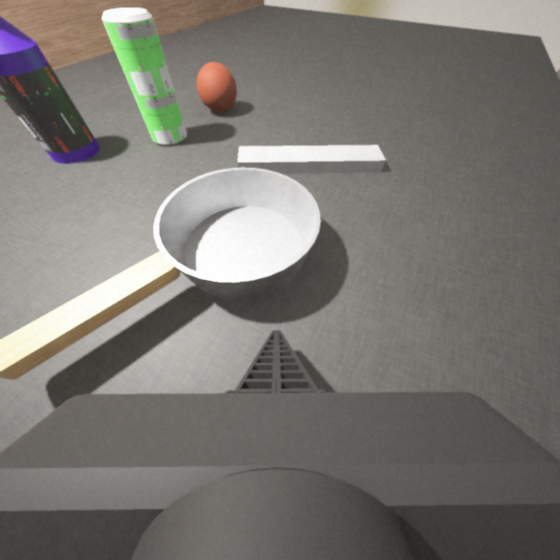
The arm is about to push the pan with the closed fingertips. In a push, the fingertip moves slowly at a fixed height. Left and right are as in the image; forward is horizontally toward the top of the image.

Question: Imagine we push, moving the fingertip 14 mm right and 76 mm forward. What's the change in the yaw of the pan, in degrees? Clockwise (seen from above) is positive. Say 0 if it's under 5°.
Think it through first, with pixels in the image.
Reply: The push goes from (276, 337) to (292, 258).
In the image, it goes mostly up.
The center of mass is at (235, 240).
The push's line passes right of the center of mass.
Pushing up, right of the center of mass, turns it counterclockwise.
Answer: -17

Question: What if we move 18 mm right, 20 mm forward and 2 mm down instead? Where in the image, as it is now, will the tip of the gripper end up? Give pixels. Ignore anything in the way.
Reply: (299, 314)

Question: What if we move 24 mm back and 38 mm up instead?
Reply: (276, 356)

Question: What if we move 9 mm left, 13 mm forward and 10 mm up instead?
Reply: (264, 316)

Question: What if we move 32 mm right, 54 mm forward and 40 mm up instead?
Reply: (321, 248)
